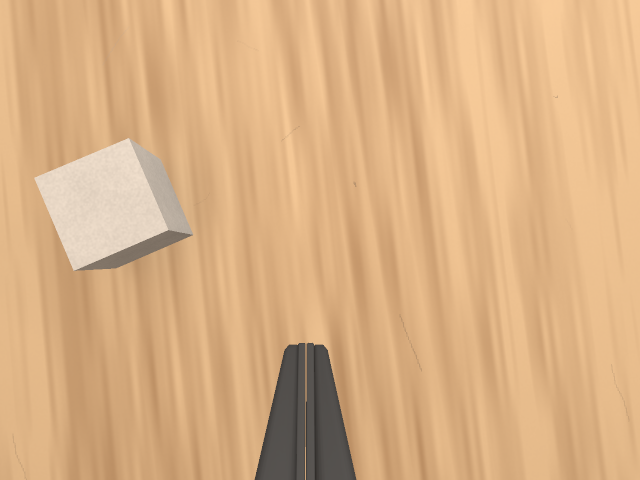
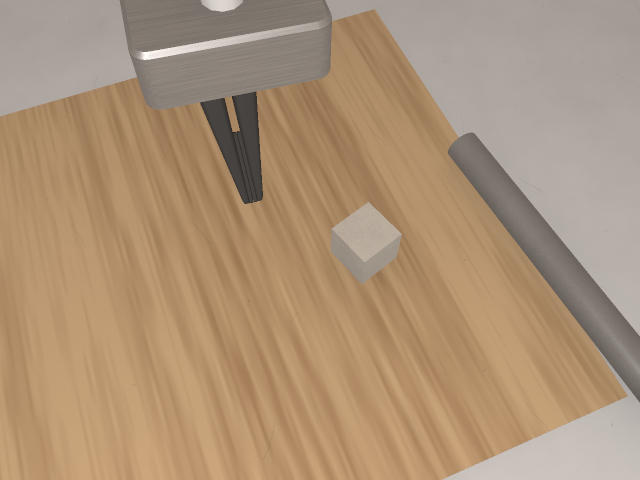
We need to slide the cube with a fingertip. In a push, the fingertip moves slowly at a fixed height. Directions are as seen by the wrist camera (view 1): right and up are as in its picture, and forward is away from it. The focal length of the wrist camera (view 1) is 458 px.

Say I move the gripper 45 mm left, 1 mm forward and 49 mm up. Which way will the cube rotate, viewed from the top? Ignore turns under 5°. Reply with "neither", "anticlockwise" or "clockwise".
anticlockwise
